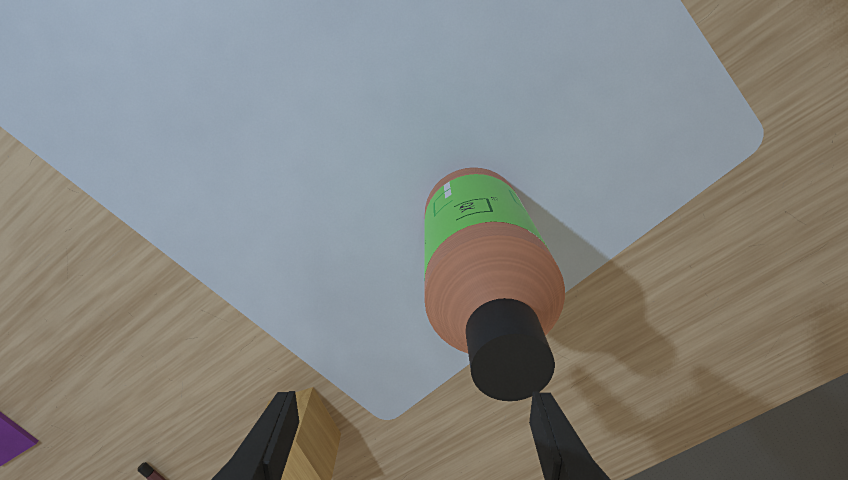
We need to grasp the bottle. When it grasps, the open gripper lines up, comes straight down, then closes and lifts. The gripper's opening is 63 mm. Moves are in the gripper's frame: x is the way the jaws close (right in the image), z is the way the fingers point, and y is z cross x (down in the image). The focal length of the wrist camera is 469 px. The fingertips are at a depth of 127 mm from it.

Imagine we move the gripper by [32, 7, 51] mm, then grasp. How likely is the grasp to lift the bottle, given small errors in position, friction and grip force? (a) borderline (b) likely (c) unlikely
b

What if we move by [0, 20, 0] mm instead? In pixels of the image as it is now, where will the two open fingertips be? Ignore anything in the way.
[304, 460] and [523, 461]

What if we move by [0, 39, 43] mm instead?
[335, 404] and [498, 404]
